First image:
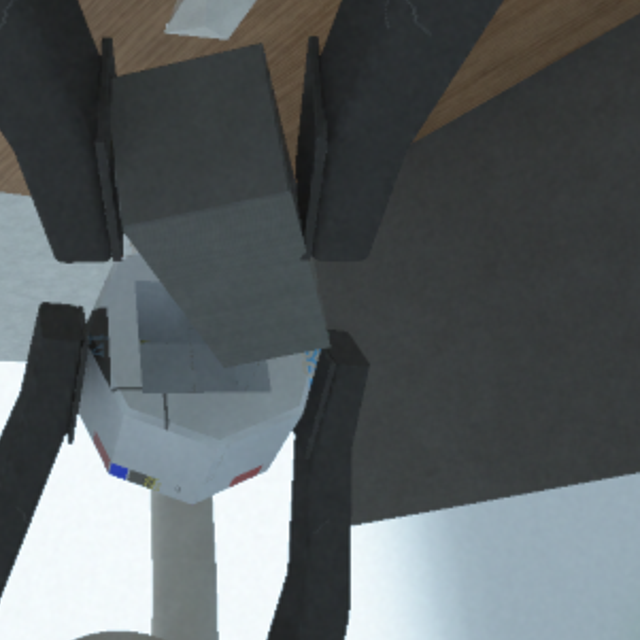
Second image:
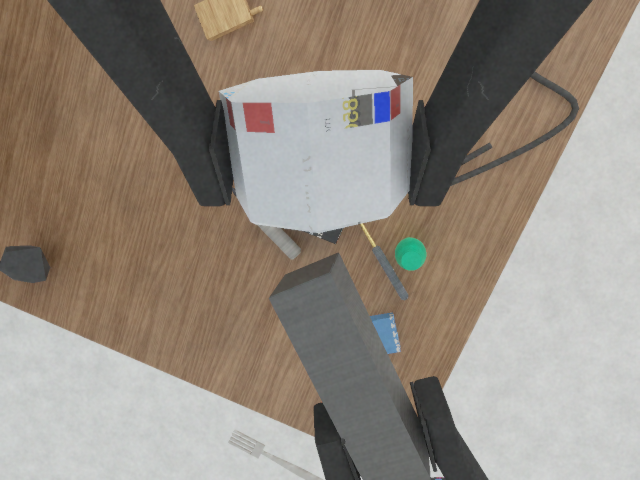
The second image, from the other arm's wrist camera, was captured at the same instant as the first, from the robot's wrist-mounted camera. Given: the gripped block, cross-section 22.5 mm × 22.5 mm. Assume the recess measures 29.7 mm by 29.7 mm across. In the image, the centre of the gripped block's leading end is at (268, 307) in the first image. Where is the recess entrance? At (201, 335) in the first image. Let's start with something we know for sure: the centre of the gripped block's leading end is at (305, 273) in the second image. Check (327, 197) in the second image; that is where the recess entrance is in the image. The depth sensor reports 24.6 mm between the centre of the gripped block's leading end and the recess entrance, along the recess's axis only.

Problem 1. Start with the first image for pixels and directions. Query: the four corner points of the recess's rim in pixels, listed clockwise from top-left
(134, 280), (255, 283), (271, 392), (142, 393)

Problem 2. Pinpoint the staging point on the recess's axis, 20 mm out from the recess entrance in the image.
(218, 289)

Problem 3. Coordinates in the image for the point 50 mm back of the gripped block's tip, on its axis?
(230, 220)

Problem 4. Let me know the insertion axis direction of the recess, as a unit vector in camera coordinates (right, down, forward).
[-0.20, 0.51, 0.84]

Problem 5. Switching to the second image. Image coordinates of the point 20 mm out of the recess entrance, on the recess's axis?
(331, 250)

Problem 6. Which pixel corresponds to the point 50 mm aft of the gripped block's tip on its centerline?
(365, 394)

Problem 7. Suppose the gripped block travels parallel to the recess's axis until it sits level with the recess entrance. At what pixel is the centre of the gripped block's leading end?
(298, 207)

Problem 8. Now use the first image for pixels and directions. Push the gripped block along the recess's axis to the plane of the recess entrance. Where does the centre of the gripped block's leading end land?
(243, 362)

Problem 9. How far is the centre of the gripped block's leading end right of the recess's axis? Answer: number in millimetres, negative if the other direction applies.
11.3

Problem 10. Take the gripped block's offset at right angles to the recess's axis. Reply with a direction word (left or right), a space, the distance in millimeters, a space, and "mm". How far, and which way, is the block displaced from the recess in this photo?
right 11.3 mm

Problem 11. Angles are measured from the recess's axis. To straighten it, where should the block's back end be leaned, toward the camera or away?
It should be leaned away from the camera.

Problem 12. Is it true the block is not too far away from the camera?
Yes

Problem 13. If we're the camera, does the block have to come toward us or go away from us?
away from us

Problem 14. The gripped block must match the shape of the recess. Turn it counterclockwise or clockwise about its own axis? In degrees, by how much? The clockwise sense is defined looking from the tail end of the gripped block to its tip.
clockwise, 3.2°

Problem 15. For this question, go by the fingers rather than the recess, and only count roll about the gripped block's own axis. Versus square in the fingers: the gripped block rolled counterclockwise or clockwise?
counterclockwise

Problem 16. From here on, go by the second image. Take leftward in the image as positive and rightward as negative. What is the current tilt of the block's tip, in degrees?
20.5°
